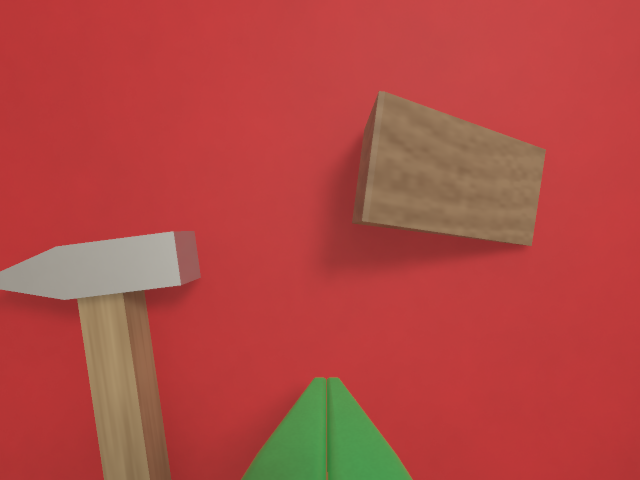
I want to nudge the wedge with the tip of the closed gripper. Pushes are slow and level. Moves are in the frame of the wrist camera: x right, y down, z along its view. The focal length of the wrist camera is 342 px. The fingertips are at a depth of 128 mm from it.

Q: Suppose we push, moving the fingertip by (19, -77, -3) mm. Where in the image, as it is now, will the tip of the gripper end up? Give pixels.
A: (378, 180)

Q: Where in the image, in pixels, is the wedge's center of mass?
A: (430, 179)

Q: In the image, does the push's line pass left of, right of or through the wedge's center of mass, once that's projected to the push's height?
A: Left of it

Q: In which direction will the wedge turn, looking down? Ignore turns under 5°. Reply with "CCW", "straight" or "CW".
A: CW
